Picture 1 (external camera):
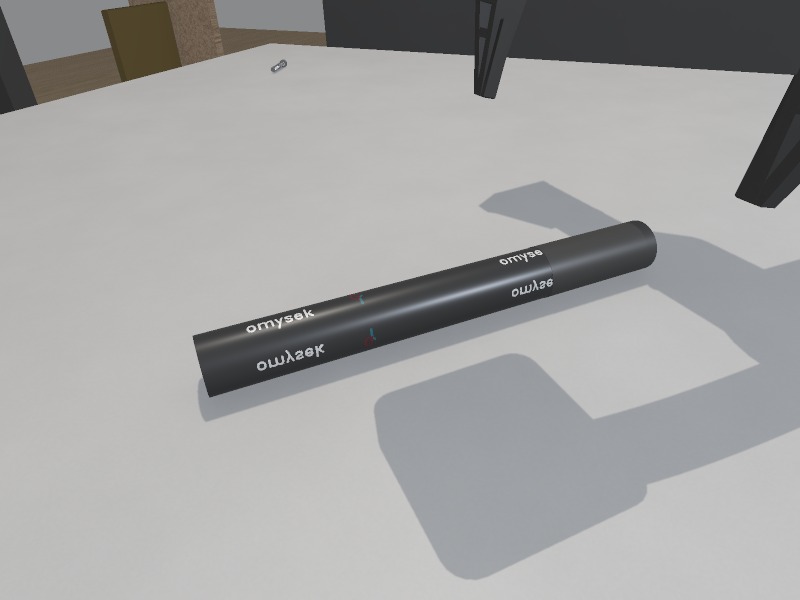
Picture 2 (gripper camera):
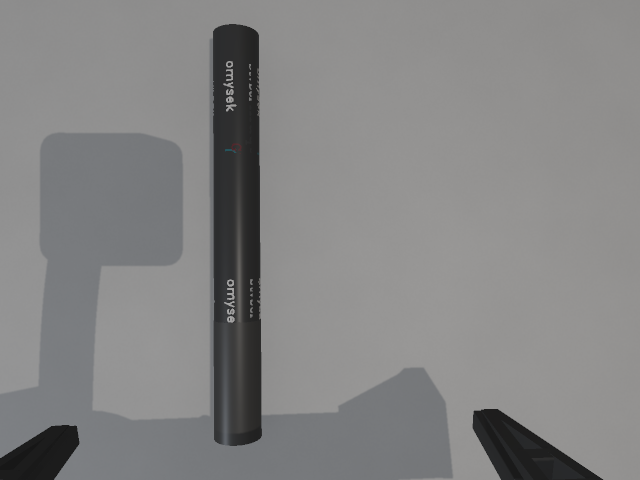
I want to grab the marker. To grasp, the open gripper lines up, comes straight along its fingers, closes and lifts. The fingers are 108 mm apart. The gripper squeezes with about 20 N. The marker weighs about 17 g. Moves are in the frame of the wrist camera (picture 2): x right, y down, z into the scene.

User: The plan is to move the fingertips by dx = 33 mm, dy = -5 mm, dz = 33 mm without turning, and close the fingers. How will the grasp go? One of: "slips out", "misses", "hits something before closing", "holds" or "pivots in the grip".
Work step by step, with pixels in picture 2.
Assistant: Open fingertips: (224, 382) and (538, 370)
Their height above the table: 11 mm
Way in: a finger hits the marker at (221, 395).
Answer: hits something before closing

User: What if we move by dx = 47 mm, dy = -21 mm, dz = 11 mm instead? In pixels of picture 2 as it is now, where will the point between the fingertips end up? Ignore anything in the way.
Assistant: (437, 342)
